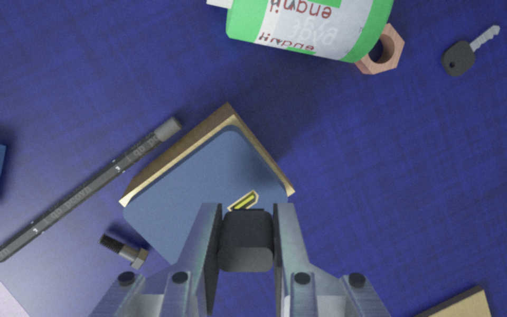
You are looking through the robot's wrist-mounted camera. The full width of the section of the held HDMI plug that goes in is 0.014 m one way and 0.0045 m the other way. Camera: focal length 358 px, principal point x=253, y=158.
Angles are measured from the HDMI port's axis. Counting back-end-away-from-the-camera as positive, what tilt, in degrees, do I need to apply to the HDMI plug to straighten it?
4 degrees
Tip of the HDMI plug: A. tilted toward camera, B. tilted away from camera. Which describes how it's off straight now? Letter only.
B
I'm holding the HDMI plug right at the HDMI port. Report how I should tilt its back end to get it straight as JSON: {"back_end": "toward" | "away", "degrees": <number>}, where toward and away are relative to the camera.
{"back_end": "away", "degrees": 4}
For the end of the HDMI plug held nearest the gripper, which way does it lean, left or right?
left
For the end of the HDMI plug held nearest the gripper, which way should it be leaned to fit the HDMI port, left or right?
right
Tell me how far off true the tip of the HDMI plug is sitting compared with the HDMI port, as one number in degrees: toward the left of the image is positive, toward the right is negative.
-3°
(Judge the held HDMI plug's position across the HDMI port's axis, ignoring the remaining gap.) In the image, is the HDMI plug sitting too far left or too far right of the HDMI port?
Right
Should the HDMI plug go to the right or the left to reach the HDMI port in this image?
The left
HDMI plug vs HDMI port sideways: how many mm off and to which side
2 mm, right
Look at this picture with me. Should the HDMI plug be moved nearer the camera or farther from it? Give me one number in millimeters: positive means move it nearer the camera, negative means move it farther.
-2 mm
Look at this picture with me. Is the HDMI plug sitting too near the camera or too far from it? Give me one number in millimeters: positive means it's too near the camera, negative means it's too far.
+2 mm
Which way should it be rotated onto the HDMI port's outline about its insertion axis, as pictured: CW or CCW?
CCW
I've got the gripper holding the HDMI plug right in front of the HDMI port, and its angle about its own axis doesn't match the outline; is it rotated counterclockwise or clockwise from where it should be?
It's rotated 37° clockwise from where it should be.
